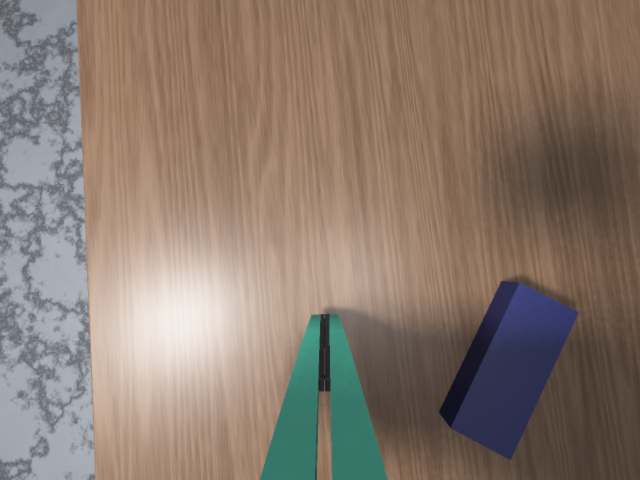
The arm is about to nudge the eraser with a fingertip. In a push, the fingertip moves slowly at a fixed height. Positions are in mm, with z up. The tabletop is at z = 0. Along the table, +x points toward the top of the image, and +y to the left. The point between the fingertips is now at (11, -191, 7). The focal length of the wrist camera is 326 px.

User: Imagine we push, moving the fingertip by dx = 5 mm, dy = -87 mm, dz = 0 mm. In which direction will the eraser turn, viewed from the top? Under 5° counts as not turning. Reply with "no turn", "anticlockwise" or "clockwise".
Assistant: clockwise

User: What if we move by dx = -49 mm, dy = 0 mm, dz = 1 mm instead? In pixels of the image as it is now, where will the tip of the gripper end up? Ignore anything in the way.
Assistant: (325, 449)

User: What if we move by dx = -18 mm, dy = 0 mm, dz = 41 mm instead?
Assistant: (323, 414)

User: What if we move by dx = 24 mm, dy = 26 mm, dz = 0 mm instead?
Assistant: (260, 256)

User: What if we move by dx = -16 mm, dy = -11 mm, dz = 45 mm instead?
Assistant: (367, 412)
